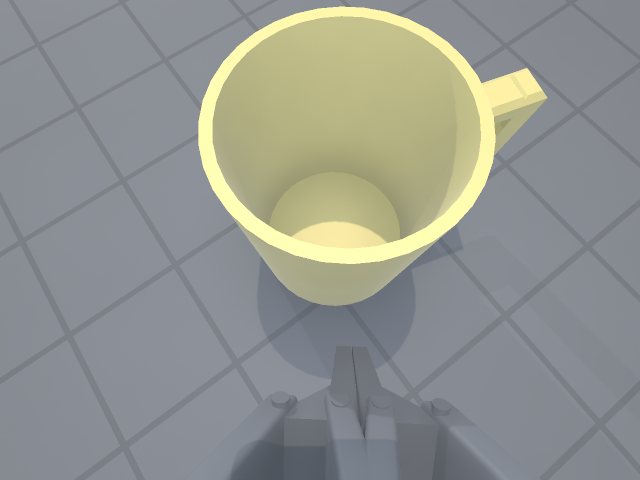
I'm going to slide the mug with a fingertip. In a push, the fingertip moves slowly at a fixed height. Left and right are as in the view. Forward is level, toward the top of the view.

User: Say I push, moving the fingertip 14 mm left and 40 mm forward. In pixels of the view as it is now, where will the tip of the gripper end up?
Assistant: [311, 263]

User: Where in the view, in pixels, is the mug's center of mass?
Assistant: [351, 197]

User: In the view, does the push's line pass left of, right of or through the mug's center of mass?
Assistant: Left of it

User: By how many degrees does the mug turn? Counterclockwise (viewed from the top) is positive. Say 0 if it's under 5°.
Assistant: -15

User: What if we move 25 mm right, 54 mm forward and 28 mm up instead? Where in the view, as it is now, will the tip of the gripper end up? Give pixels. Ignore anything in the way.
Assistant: [431, 199]
